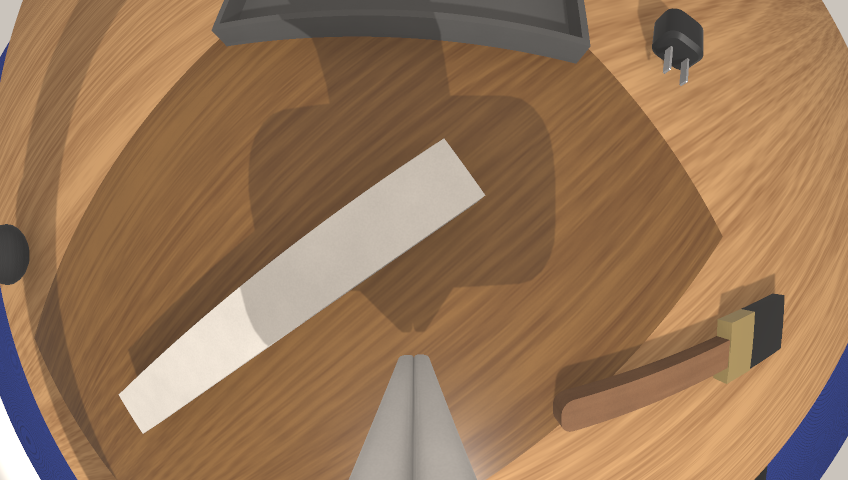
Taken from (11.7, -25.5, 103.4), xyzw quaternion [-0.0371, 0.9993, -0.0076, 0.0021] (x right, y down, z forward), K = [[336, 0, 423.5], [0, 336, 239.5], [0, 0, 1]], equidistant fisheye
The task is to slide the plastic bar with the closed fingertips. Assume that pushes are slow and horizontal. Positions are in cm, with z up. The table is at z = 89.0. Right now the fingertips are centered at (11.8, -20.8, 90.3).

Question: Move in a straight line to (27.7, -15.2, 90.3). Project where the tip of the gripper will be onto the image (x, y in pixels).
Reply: (139, 397)

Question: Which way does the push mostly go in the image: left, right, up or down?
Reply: left

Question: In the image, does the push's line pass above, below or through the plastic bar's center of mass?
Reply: Below it

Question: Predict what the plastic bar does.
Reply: It slides, and turns clockwise by about 10° (seen from above).
